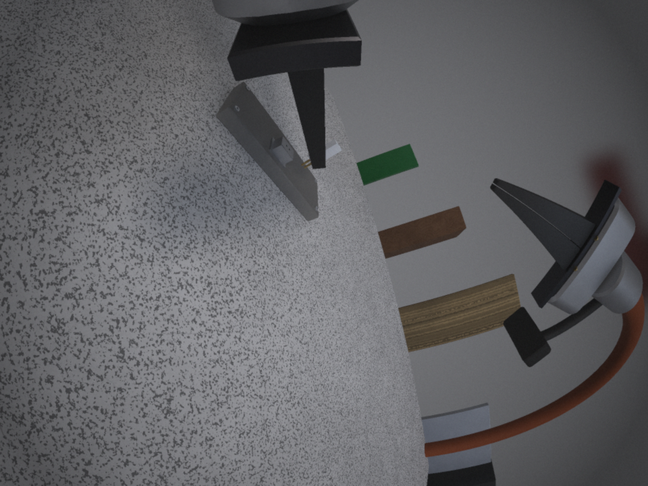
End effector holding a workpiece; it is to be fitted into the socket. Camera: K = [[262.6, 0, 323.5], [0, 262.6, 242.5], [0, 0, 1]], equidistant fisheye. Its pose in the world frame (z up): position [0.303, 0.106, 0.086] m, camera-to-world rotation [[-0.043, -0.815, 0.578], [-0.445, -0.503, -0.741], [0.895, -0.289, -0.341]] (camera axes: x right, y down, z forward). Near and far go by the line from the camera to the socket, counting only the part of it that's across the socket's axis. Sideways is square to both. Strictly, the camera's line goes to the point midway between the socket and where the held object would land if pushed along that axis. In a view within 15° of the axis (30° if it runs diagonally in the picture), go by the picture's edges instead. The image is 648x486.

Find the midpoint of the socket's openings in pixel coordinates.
[288, 147]
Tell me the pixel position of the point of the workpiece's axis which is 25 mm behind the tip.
[335, 146]
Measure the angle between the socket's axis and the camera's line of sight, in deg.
70.6 degrees
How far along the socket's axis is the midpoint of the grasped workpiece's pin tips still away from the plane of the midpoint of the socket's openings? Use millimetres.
10.2 mm
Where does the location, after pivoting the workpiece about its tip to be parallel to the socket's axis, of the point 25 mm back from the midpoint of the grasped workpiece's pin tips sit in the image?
[337, 151]
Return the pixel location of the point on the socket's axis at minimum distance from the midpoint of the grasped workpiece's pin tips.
[300, 142]
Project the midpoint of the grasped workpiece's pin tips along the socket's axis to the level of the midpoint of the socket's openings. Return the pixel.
[289, 172]
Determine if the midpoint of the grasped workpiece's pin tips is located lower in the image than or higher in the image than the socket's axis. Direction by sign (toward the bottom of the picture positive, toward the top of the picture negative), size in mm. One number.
+16.2
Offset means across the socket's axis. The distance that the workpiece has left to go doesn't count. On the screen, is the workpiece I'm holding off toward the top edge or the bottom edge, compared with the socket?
bottom
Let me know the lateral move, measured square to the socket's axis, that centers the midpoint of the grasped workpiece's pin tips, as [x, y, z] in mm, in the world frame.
[24.1, 4.4, 0.0]
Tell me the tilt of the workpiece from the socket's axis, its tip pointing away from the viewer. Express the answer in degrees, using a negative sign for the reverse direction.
-6.4
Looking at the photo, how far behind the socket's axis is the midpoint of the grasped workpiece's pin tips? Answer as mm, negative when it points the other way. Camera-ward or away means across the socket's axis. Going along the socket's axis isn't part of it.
-18.4
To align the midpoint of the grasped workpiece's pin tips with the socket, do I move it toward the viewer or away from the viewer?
away
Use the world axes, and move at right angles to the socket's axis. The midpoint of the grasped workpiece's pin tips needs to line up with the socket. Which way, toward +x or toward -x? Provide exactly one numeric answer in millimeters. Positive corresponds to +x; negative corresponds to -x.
+24.1
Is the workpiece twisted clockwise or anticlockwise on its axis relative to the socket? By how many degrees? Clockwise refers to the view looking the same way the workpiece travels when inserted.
Unclear from this view: probably between 3.0 degrees anticlockwise and 71.0 degrees anticlockwise. I'd look again from closer, or from another side.
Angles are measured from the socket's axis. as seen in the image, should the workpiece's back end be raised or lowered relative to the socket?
it should be lowered.
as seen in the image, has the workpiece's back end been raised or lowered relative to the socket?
it's been raised.
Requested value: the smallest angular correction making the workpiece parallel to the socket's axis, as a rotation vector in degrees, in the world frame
[4, -10, 0]
